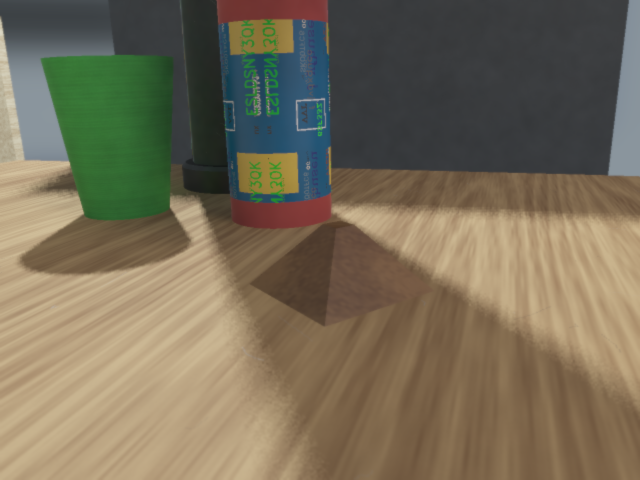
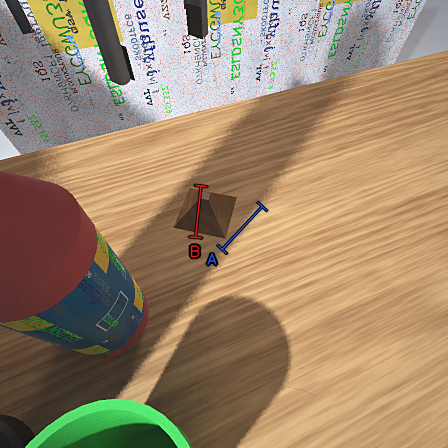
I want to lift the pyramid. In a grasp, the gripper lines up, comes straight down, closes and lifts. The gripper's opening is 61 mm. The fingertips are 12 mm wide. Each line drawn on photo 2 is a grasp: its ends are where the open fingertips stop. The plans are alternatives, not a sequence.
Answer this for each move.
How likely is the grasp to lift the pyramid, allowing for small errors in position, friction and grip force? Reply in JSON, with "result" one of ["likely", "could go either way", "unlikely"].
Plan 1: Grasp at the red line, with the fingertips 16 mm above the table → {"result": "unlikely"}
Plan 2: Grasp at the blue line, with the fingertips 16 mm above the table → {"result": "unlikely"}
